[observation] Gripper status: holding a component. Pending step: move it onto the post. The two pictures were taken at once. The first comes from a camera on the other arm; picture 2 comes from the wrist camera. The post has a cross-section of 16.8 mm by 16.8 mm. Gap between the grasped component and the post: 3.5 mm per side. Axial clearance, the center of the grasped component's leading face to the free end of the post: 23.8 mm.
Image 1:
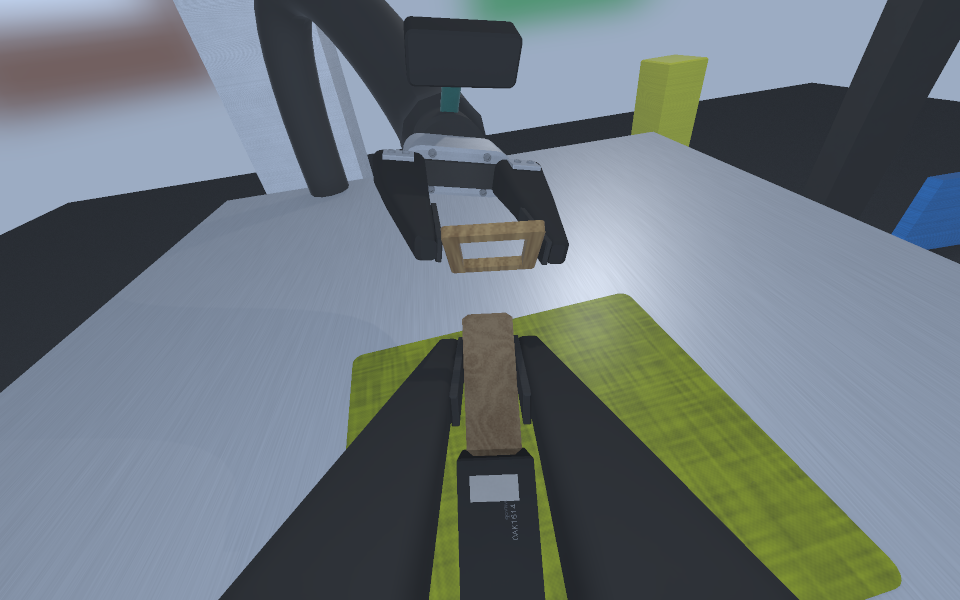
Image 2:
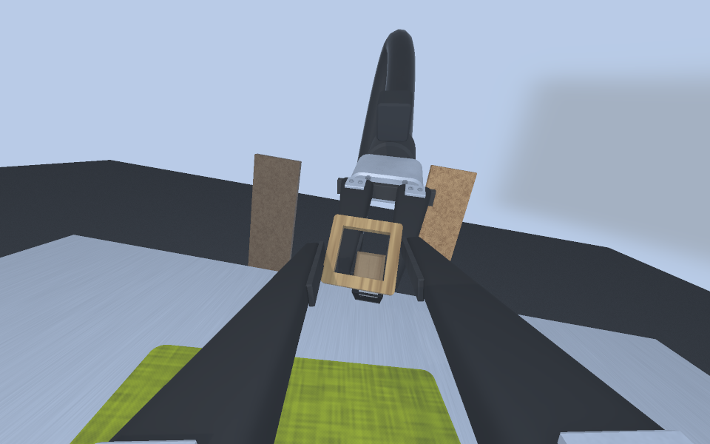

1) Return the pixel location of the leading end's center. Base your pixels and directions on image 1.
(492,255)
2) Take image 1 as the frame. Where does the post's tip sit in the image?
(486,317)
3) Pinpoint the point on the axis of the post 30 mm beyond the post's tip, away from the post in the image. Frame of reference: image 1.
(482,241)
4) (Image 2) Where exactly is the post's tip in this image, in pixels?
(369,266)
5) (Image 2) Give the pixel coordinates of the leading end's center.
(362,254)
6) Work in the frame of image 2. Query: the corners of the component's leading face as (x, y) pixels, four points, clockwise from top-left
(335,216), (402,226), (393,296), (321,282)
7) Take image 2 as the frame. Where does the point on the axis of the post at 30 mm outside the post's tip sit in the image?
(369,253)
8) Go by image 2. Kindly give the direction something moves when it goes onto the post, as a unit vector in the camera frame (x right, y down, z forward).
[0.07, 0.35, 0.93]
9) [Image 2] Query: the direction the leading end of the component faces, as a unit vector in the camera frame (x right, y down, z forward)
[0.07, 0.35, 0.93]
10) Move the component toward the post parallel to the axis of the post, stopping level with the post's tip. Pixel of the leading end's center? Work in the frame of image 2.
(363,264)
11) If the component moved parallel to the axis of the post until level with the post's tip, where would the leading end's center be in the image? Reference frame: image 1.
(496,316)
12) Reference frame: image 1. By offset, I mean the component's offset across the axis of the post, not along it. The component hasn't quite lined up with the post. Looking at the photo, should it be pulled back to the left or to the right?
It should be pulled back to the left.
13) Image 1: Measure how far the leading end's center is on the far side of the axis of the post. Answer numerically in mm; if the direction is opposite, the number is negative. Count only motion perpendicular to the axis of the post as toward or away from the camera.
-0.6
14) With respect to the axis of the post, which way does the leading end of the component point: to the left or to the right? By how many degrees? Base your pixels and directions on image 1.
0°
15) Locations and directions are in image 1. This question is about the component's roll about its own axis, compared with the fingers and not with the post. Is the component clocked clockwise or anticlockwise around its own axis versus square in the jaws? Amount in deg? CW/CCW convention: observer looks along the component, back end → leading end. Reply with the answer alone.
13° clockwise
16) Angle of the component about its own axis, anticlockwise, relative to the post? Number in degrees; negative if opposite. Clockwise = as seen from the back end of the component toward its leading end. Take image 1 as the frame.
-1
